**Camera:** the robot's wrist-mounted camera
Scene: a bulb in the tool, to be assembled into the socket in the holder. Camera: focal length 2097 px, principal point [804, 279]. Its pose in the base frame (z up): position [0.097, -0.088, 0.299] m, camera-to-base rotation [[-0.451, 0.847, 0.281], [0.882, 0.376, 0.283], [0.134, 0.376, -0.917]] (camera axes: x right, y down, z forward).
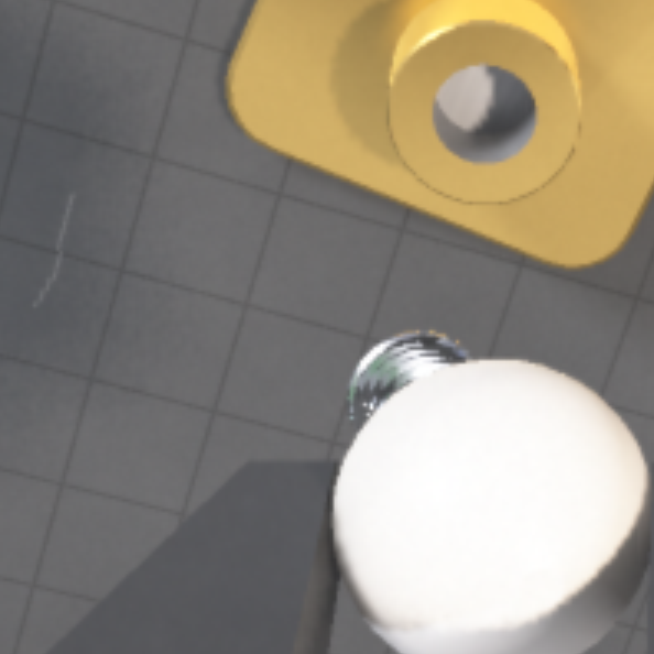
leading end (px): [413, 391]
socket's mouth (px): [484, 115]
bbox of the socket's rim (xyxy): [432, 65, 536, 163]
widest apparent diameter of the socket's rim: 105 px
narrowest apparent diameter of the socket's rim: 98 px
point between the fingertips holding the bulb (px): [498, 491]
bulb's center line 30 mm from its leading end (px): [507, 537]
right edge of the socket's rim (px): [536, 118]
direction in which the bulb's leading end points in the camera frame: [-0.40, -0.32, 0.86]
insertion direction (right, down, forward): [-0.13, -0.38, 0.92]
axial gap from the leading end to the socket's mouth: 82.0 mm
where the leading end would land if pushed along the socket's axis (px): [437, 108]
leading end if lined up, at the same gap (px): [479, 398]

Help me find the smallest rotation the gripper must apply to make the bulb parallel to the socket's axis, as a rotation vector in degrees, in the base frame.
[13, 9, 0]

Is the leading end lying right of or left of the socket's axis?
left

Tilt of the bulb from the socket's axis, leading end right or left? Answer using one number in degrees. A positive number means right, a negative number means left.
-15

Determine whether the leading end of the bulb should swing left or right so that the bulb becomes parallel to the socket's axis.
right

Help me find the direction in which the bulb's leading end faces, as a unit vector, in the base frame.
[0.15, -0.23, -0.96]

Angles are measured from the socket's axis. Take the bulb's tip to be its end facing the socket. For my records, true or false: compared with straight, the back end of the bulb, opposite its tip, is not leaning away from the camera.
True

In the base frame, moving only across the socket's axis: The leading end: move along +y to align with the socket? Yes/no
yes

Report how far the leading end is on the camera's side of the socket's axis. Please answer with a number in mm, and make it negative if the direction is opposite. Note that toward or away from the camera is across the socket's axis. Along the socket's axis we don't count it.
0.4

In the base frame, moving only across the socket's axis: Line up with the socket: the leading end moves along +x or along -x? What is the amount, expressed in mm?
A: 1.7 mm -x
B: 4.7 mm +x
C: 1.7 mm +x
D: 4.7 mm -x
A
